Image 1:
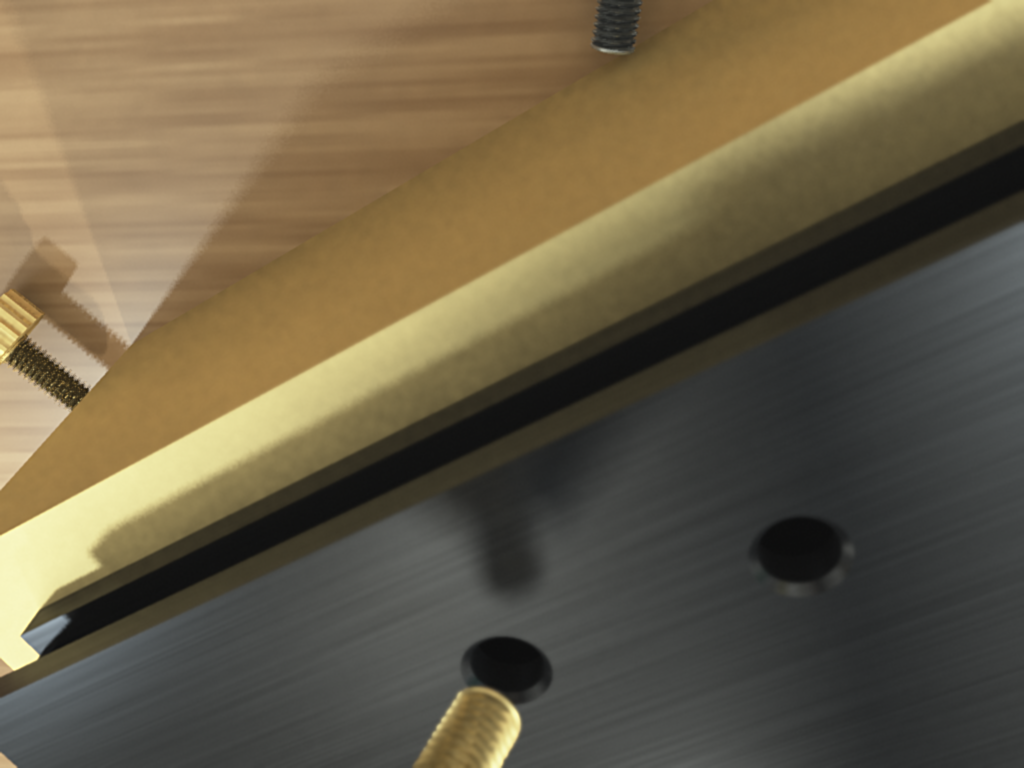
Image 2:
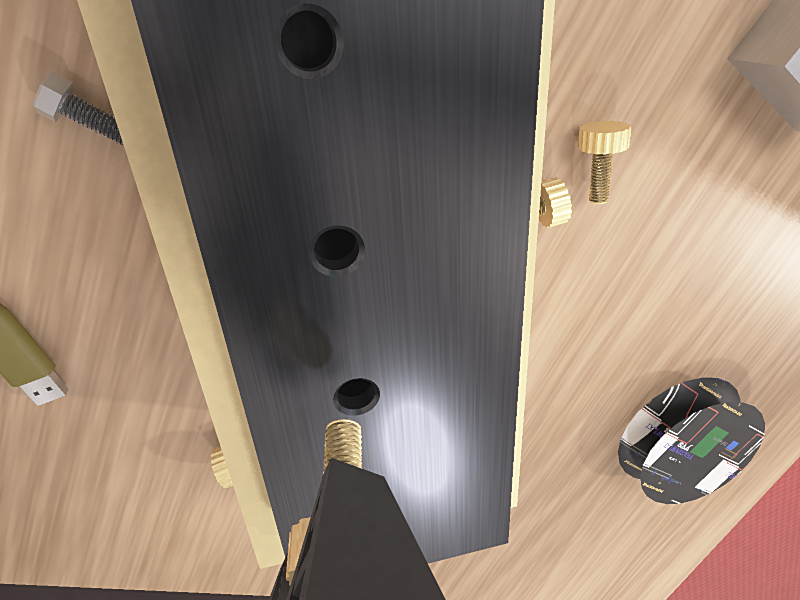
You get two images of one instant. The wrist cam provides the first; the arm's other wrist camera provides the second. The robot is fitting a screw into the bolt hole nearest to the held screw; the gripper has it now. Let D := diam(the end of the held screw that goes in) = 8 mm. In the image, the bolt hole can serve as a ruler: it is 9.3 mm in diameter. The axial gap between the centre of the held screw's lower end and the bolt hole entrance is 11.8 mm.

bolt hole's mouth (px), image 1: [506, 671]
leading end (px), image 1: [489, 713]
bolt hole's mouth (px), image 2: [356, 397]
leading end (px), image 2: [343, 428]
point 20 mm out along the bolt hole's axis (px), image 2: [371, 458]
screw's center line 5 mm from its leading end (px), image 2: [342, 448]
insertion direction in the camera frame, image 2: [-0.22, -0.48, 0.85]
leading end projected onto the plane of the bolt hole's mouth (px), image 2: [336, 394]
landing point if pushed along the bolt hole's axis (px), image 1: [501, 639]
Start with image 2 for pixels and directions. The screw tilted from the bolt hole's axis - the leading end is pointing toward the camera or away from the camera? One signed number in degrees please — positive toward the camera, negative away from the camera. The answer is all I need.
14
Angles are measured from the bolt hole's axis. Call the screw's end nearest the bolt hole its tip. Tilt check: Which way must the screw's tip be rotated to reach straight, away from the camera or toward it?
The tip must be rotated 14° away from the camera.
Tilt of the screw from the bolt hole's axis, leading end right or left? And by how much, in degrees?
right, 11°
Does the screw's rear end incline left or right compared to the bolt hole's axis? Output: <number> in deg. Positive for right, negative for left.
-11
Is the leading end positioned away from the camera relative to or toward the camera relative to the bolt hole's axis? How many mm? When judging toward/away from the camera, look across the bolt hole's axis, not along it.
toward, 2.4 mm
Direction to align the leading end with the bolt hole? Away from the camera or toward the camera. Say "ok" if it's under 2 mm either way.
away
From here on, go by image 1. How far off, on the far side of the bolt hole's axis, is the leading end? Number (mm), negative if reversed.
-5.0
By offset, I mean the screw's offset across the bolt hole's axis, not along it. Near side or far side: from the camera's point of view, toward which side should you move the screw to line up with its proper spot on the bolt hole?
Far side
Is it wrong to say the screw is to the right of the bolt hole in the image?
Yes
